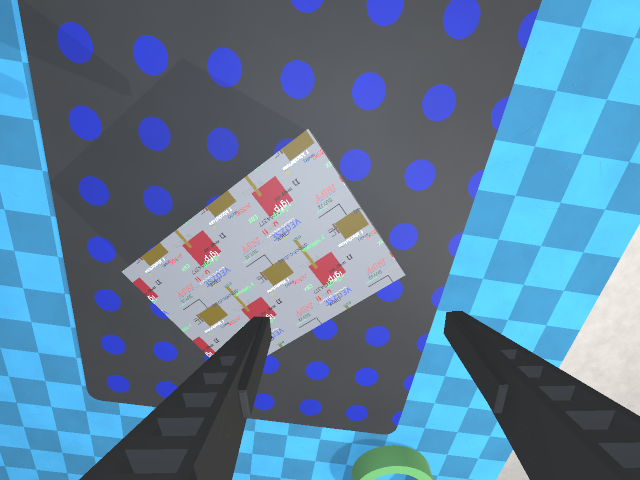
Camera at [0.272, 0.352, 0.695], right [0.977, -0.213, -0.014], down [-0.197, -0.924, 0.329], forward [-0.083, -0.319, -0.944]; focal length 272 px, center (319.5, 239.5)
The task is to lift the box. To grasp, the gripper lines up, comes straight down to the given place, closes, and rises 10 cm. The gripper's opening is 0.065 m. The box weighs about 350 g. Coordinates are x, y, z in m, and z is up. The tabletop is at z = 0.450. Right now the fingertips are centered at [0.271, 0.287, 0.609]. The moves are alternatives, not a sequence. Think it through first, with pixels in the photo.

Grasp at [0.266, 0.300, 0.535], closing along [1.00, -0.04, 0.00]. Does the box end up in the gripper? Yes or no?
Open fingertips: [281, 242] and [384, 225]
Their height above the table: 0.085 m
Way in: clear.
Between the pads: nothing. They close 0.004 m short of it.
Answer: No

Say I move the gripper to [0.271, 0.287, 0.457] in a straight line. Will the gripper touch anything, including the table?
Path of the gripper's tip: [356, 324] to [337, 220]
Height above the table: 0.159 m to 0.007 m
After 0.079 m, a finger hits the box at [290, 257].
Answer: Yes
